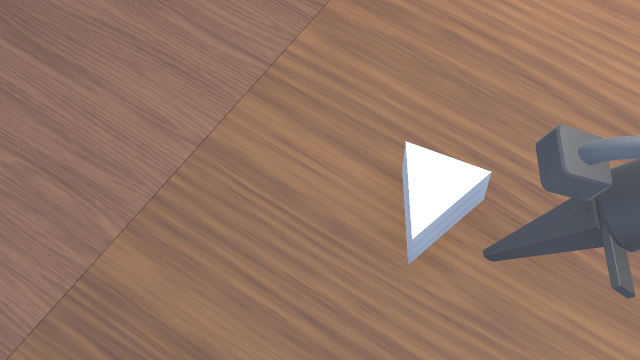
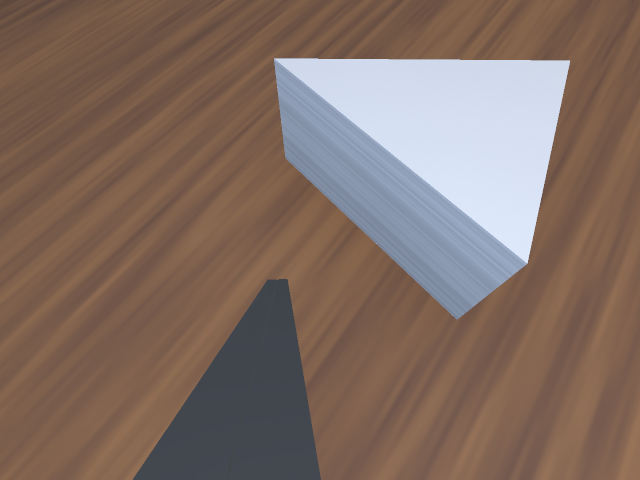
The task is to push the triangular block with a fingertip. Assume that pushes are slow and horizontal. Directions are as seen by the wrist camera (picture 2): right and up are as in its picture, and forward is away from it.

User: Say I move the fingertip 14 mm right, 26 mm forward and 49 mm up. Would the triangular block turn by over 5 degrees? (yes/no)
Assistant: yes

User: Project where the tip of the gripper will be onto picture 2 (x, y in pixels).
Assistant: (328, 138)

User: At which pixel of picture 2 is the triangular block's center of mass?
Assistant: (428, 166)

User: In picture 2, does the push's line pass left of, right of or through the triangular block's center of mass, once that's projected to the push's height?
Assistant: Left of it
